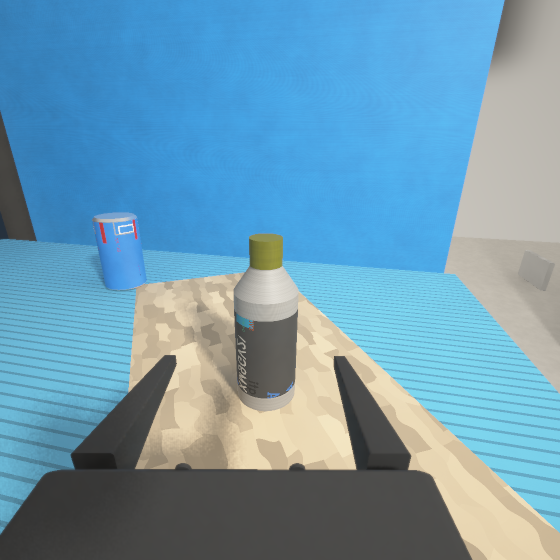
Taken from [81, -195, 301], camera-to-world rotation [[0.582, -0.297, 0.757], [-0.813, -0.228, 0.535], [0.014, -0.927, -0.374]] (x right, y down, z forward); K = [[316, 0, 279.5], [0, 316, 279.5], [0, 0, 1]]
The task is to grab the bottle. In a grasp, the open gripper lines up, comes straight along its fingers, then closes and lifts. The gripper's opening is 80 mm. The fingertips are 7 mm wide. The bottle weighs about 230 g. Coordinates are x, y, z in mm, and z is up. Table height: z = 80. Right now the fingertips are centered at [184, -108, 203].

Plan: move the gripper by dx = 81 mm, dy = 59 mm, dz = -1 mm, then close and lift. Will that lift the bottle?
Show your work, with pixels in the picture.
Open fingertips: [213, 284] and [312, 285]
Their height above the table: 122 mm
Way in: clear.
The fingers overlap it by 3 mm from their tips.
They meet a corner or a slope.
That's too steep for friction to hold.
Answer: No.

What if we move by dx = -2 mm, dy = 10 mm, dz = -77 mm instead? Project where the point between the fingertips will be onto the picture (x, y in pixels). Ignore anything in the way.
[242, 460]

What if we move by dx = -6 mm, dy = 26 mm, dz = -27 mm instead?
[213, 387]

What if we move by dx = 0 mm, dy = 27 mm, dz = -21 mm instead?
[220, 373]

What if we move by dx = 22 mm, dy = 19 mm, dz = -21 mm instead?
[254, 359]
